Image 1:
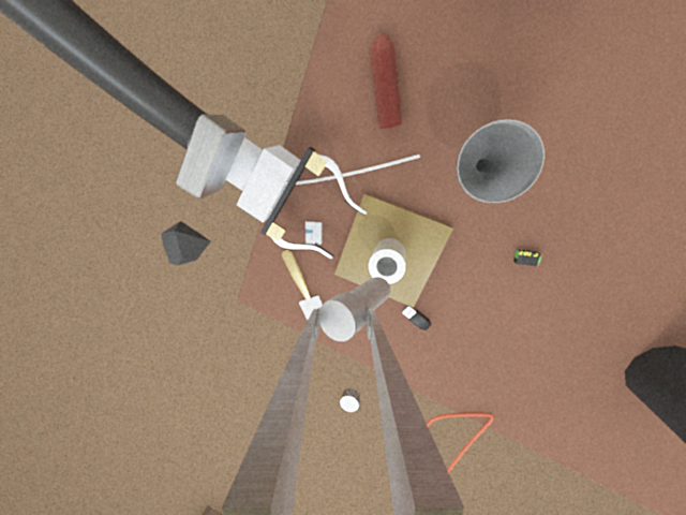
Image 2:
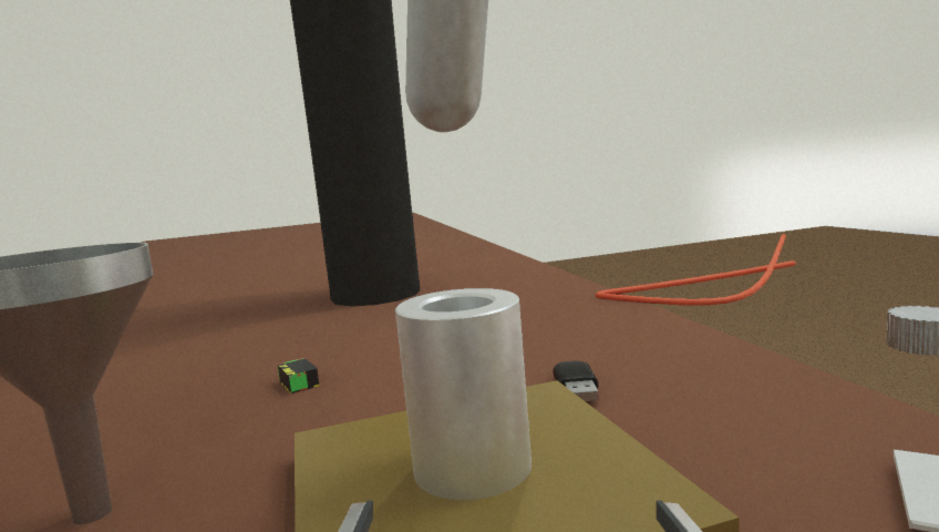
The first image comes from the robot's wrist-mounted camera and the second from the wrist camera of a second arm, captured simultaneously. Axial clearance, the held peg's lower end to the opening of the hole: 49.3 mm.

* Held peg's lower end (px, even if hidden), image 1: (382, 285)
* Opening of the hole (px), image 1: (386, 266)
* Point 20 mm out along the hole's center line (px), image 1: (385, 273)
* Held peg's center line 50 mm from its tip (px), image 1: (354, 307)
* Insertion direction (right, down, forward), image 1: [0.22, -0.28, 0.93]
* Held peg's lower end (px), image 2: (441, 130)
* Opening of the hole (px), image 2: (457, 301)
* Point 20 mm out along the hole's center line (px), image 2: (450, 234)
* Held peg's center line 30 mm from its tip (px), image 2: (447, 14)
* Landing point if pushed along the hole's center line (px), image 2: (457, 301)
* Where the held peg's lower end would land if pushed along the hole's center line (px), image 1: (386, 267)

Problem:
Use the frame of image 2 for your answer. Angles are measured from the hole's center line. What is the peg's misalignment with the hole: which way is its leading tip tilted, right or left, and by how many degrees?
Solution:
Left, 8 degrees

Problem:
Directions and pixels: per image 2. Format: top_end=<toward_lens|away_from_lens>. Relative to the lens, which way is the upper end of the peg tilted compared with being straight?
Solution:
top_end=toward_lens

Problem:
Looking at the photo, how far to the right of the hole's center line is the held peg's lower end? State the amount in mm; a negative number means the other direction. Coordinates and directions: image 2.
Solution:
0.2

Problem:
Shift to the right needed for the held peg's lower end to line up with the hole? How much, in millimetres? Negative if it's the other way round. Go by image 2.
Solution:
-0.2
